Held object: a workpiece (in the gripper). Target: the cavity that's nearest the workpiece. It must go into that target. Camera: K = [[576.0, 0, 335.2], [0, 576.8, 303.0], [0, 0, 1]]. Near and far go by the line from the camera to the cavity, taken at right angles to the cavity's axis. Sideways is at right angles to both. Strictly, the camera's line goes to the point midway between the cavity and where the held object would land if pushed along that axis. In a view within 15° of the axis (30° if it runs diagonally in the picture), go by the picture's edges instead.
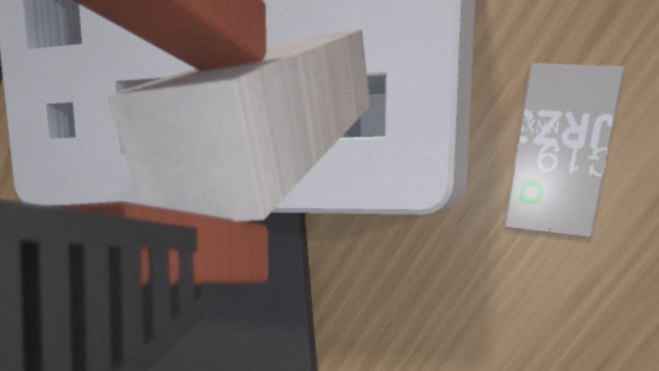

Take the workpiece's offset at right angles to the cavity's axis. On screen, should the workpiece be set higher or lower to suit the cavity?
lower

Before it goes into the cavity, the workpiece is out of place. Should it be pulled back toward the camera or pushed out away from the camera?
Pushed out

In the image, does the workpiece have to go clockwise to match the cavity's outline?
Yes.

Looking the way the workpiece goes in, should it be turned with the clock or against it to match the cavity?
With it

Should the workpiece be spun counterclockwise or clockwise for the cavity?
Clockwise

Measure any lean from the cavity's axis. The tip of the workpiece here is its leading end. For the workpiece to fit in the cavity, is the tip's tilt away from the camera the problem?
Yes

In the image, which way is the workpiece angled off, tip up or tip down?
Tip up
